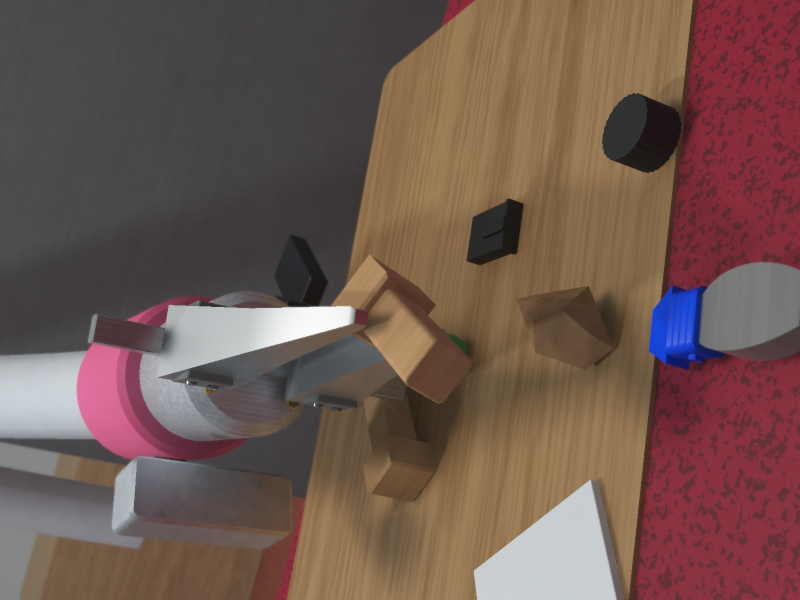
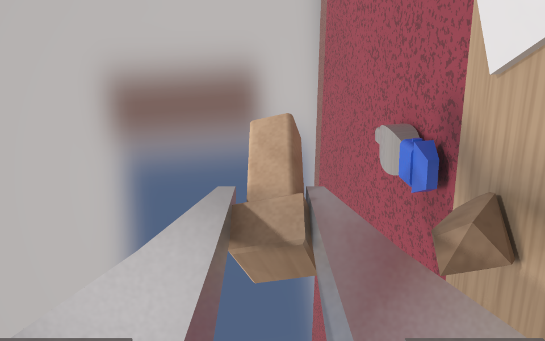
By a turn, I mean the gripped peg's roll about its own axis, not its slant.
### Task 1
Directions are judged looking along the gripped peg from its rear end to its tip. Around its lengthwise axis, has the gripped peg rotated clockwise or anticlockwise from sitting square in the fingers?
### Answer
Anticlockwise
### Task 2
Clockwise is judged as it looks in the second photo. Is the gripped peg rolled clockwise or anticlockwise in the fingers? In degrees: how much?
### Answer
Anticlockwise, 17°
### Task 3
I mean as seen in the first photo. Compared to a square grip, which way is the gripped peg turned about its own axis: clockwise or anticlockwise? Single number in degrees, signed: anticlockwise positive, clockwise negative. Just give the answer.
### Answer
-17
